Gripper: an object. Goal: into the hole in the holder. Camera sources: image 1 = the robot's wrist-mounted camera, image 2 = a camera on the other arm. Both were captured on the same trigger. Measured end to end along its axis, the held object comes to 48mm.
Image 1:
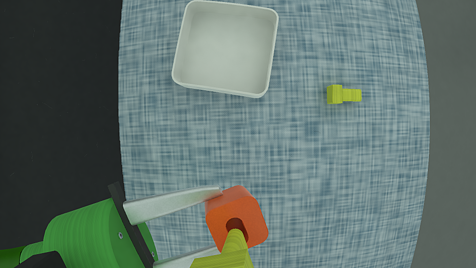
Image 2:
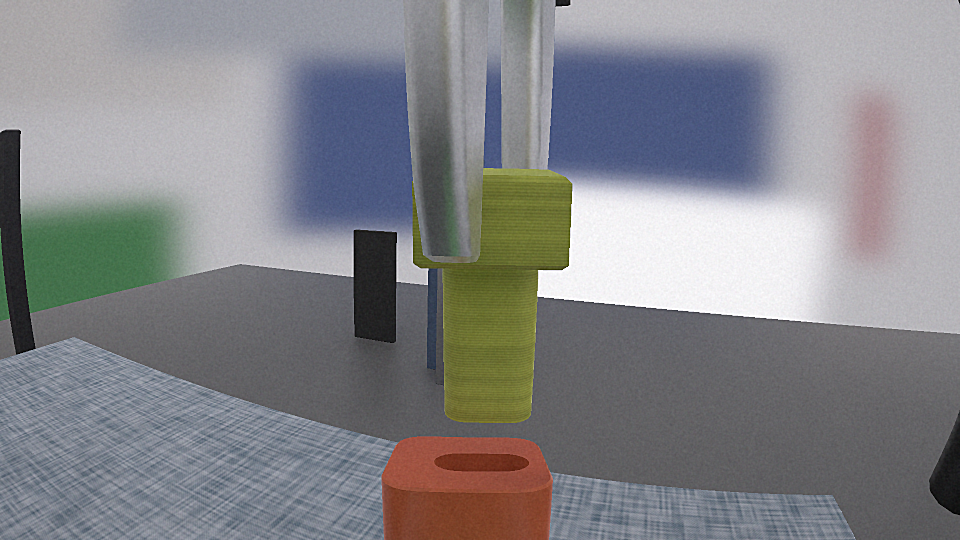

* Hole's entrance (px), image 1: (237, 232)
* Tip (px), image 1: (238, 241)
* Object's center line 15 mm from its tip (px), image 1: (234, 255)
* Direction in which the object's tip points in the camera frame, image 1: [0.12, -0.07, 0.99]
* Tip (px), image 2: (487, 411)
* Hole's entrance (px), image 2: (481, 462)
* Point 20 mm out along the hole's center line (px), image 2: (483, 370)
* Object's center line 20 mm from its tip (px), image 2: (489, 320)
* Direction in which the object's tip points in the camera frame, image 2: [-0.01, 0.97, 0.25]
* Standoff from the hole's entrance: 1.2 cm
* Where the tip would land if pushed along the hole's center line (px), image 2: (486, 464)
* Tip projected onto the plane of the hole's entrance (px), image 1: (235, 234)
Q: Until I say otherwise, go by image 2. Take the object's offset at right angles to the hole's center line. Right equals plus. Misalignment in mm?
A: 1 mm
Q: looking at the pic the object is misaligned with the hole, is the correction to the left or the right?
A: to the left
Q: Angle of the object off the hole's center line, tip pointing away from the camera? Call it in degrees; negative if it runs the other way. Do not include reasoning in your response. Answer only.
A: 16
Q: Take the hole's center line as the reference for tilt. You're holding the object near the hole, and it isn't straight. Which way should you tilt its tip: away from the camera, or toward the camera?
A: toward
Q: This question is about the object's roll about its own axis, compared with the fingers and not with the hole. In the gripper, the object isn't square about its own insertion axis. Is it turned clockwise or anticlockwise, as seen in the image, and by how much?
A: anticlockwise, 20°
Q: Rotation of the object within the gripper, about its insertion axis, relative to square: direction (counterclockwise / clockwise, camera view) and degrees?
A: counterclockwise, 20°
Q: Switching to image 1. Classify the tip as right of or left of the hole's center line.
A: Left
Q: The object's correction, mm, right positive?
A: 2 mm
